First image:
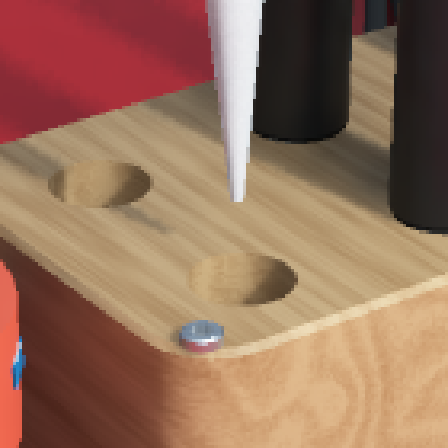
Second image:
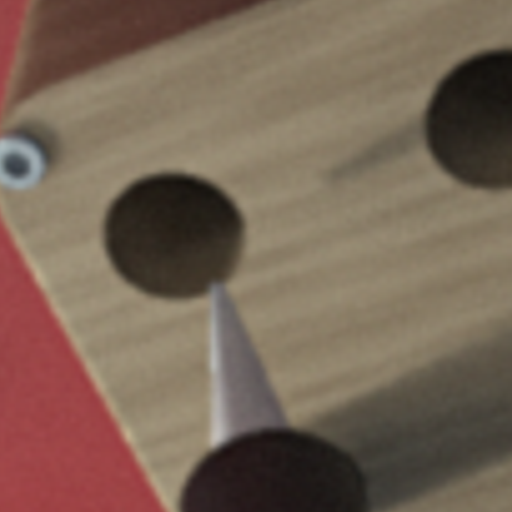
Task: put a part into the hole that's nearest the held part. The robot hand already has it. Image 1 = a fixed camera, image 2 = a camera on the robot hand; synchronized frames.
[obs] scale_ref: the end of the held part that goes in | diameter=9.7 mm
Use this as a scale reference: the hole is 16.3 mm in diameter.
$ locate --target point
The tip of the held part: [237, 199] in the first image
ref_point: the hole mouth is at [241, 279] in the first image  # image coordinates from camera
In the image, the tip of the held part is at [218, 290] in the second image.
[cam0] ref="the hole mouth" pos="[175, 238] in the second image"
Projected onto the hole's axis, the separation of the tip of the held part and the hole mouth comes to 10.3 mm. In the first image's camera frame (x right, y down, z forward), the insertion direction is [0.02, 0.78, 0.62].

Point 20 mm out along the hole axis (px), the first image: [242, 153]
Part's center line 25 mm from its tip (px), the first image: [234, 27]
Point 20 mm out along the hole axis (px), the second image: [165, 335]
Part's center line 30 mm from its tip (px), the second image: [257, 456]
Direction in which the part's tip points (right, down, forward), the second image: [-0.15, -0.71, 0.69]
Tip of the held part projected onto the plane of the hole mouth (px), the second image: [221, 242]
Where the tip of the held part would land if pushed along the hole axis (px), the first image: [236, 262]
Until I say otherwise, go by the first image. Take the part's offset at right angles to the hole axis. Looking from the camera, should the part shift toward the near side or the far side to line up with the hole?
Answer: Near side
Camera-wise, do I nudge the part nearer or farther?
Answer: nearer
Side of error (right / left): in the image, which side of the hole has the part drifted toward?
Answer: Left
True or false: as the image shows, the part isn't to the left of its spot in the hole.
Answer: False
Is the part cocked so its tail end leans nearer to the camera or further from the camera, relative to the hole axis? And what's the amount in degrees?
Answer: Further, 9.1°
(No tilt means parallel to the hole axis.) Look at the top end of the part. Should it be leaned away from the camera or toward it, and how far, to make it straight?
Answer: Toward the camera, 9.1 degrees
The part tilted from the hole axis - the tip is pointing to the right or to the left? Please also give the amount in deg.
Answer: Right, 1.2°
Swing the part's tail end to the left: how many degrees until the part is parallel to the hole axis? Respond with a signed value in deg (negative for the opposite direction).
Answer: -1.2
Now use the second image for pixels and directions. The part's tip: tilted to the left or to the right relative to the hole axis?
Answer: Left
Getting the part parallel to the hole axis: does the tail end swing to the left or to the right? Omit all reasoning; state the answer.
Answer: Left
